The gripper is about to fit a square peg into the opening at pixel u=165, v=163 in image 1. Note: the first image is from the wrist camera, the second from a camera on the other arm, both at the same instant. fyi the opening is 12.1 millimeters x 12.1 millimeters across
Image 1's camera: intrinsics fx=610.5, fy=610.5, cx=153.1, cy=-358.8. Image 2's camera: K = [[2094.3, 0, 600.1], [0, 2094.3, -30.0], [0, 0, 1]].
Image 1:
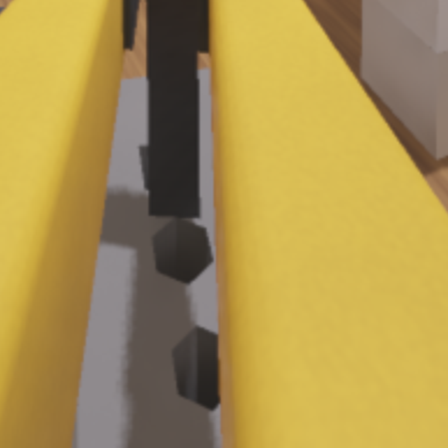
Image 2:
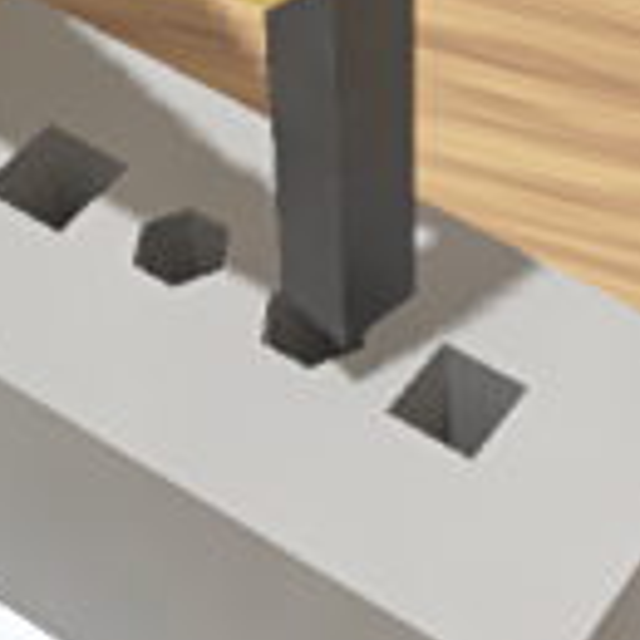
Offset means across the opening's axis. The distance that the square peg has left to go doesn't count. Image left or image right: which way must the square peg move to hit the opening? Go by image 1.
Image left
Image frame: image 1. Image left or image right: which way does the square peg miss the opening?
Image right
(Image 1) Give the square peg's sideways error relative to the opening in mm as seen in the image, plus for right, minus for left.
+2 mm
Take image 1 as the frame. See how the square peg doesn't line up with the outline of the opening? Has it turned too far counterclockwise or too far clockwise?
clockwise
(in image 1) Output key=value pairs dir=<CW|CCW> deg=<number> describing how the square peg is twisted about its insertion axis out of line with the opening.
dir=CW deg=13
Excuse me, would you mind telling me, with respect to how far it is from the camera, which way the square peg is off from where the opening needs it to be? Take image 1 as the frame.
Too near the camera
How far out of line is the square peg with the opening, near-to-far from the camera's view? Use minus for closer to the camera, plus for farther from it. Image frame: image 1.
-16 mm
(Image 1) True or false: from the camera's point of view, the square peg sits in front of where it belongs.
True
